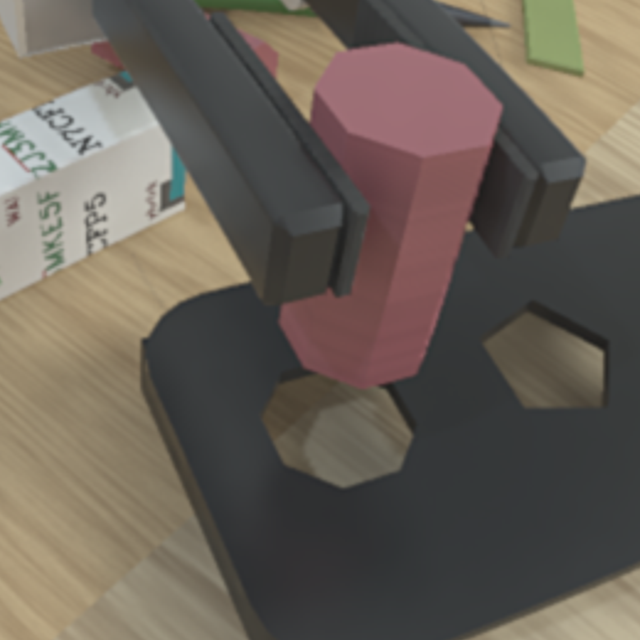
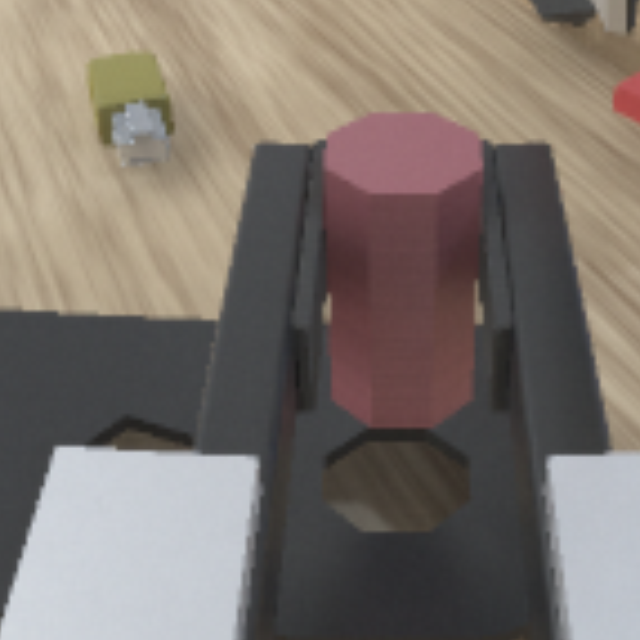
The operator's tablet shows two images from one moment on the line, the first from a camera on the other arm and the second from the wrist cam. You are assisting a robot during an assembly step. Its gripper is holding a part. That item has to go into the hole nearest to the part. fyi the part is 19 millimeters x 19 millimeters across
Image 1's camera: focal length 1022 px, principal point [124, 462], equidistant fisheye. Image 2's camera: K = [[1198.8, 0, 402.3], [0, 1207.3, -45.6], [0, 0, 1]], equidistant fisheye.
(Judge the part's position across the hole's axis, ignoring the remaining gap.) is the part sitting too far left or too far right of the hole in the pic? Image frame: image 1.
too far left
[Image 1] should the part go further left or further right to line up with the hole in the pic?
further right
